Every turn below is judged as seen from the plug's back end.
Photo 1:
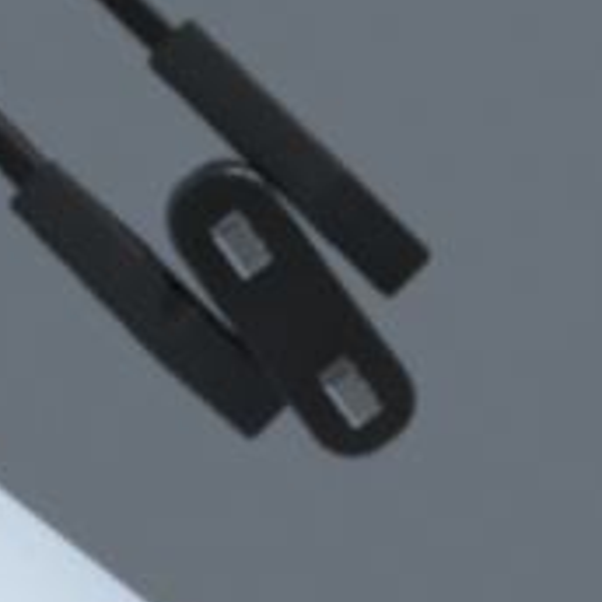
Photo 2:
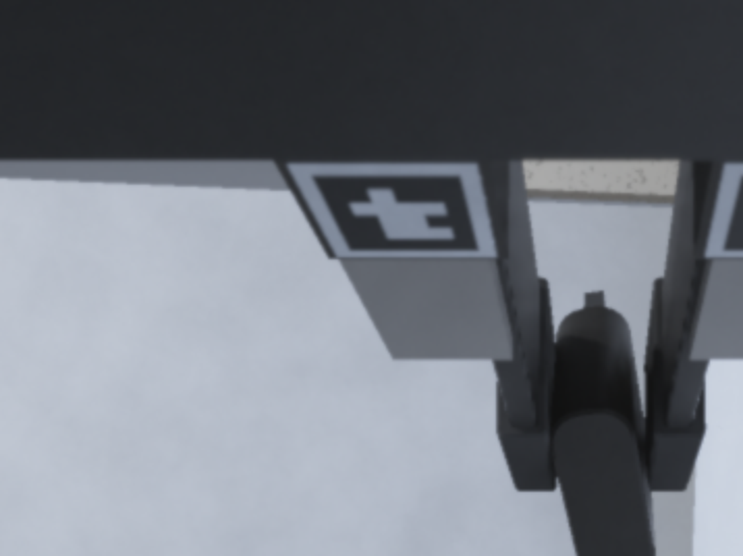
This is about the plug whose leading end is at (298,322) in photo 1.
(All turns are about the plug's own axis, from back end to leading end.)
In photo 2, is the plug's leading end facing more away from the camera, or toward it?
away
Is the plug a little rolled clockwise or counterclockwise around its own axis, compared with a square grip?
counterclockwise
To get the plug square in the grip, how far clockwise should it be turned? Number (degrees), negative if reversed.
9
